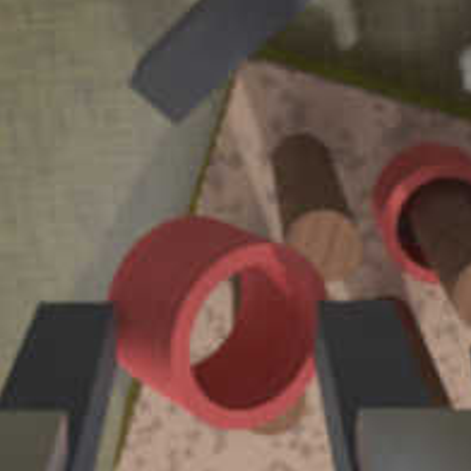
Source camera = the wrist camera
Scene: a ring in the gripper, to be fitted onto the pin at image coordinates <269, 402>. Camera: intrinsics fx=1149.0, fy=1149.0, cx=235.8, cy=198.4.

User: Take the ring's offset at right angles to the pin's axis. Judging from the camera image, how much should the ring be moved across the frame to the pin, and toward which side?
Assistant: 15 mm toward the right
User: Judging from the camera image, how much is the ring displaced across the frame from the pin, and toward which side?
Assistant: 15 mm toward the left
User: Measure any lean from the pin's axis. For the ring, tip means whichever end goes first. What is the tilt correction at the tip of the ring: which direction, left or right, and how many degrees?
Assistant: Right, 34°
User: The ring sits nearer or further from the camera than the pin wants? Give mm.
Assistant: Nearer, 32 mm.
